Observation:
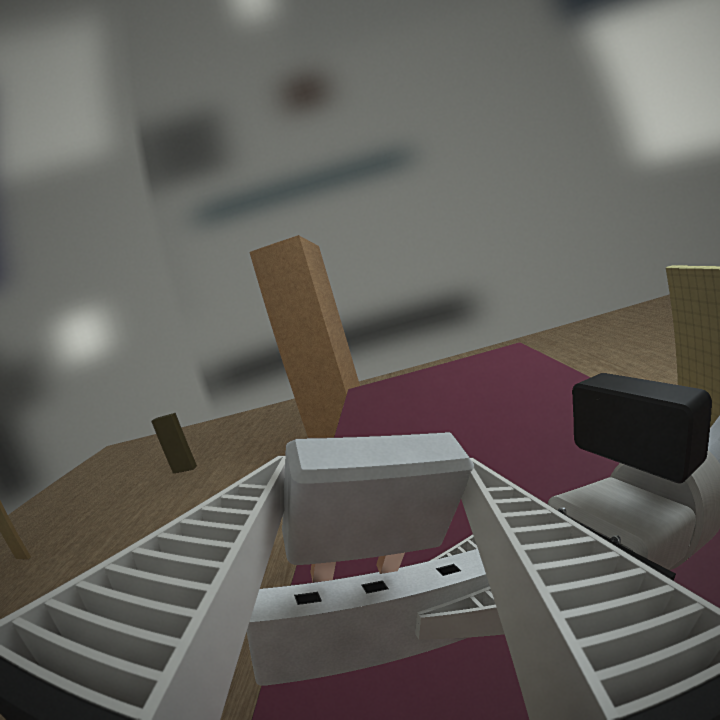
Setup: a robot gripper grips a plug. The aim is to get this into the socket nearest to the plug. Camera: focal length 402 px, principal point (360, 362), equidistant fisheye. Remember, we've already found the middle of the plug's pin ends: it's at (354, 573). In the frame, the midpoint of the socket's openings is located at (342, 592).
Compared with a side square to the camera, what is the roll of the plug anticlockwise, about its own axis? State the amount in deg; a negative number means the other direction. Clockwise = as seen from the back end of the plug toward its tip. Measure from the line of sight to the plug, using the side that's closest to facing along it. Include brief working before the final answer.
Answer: Across its tip, its midline runs from (311, 578) to (395, 567)
Square to the camera, that would run from (312, 562) to (397, 582)
So it's rolled about 26° anticlockwise
So: 26

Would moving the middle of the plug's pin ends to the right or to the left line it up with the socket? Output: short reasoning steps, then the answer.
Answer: Tip at (354, 573), socket at (342, 592)
Gap along the axis ≈ 4.0 mm
Pushed straight in, it lands at (354, 582)
Its miss has a component of 12.3 px to the right
Scale that way ≈ 3.13 px/mm
Offset = 12.3 / 3.13 = 3.9 mm
So: Left

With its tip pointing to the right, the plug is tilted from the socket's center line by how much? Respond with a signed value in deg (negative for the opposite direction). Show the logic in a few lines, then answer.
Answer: Tip at (354, 573)
50 mm back along its center line: (383, 456)
If it were straight, that would be at (358, 425)
The difference has a component of 22.9 px to the right
At about 3.79 px/mm, that's 22.9 / 3.79 = 6.0 mm
Its back end leans asin(6.0 / 50) = 7° that way, so its tip points to the left
So: -7

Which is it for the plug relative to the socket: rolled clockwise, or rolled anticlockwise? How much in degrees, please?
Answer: Clockwise, 3°

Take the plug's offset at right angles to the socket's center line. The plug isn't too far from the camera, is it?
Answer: Yes, it is.

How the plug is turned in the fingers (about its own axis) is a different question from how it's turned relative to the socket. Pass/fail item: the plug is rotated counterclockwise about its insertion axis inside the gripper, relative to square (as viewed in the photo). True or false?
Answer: True

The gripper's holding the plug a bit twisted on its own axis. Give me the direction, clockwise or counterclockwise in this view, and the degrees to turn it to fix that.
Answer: Clockwise, 17°

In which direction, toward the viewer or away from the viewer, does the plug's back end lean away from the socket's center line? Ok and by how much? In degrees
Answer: Toward, 20°

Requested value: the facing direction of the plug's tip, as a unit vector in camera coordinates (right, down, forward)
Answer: [-0.15, 0.90, 0.42]

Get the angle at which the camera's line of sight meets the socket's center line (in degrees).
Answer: 52°

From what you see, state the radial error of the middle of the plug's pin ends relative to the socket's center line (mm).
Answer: 6.9 mm
